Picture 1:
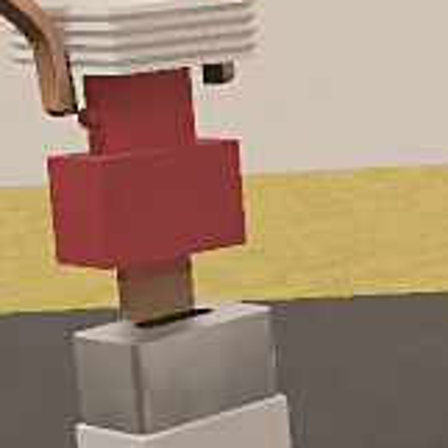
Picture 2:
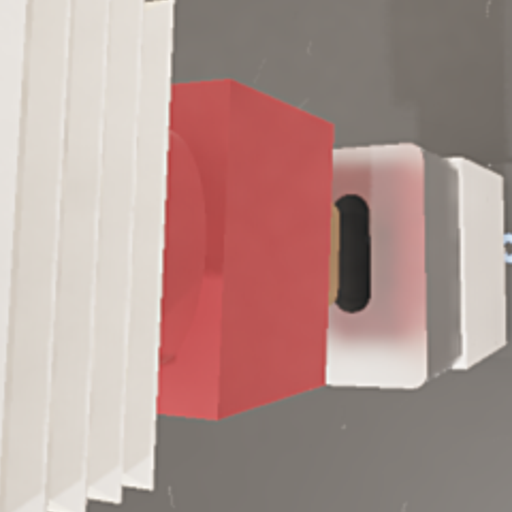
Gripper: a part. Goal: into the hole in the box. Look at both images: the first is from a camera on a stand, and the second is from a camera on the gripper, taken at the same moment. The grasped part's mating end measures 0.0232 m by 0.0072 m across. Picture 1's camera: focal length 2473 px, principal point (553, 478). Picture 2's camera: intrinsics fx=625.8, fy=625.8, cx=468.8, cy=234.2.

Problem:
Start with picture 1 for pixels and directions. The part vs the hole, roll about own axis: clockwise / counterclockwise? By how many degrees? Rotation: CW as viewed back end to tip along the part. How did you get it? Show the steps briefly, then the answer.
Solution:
Across its tip, its midline runs from (126, 320) to (189, 307)
Matched to the hole, that would run from (127, 320) to (189, 307)
So it's rolled about 2° clockwise
Final answer: Clockwise, 2°
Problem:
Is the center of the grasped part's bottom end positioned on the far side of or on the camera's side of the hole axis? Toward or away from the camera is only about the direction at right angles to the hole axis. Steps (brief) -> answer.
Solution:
Picture 1: tip at (158, 313), hole at (173, 317)
Picture 2: tip at (324, 254), hole at (351, 253)
Let g be the gap along the axis, d the offset away from picture 1's camera, and s the offset to the right in picture 1
s ≈ -4.0 mm
In picture 1 it looks 1.5 mm out along the axis: 0.98 g + 0.21 d = 1.5
In picture 2 it looks 0.2 mm across the axis (down is positive): -0.63 d - 0.78 s = 0.2
Solving: g = 0.5 mm, d = 4.6 mm
Final answer: Far side
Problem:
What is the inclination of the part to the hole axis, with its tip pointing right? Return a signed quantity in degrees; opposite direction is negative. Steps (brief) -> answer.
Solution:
Tip at (158, 313)
50 mm back along its center line: (142, 129)
If it were straight, that would be at (139, 130)
The difference has a component of 2.6 px right
At about 3.8 px/mm, that's 2.6 / 3.8 = 0.7 mm
Its back end leans asin(0.7 / 50) = 1° that way, so its tip points left
Final answer: -1
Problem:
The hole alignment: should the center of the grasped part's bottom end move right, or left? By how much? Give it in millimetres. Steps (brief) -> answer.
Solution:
Tip at (158, 313), hole at (173, 317)
Gap along the axis ≈ 0.5 mm
Pushed straight in, it lands at (158, 315)
Its miss has a component of 14.8 px left
Scale that way ≈ 3.74 px/mm
Offset = 14.8 / 3.74 = 4.0 mm
Final answer: Right, 4.0 mm
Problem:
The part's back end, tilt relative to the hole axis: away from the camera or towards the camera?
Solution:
Away
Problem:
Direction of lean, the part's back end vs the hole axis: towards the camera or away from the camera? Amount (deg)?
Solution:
Away, 2°
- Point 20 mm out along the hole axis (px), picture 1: (166, 245)
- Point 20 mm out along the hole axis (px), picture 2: (298, 253)
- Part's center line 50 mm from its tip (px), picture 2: (130, 244)
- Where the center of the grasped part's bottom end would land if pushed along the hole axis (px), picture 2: (325, 254)
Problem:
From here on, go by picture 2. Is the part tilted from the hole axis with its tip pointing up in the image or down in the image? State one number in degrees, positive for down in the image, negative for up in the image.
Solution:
2
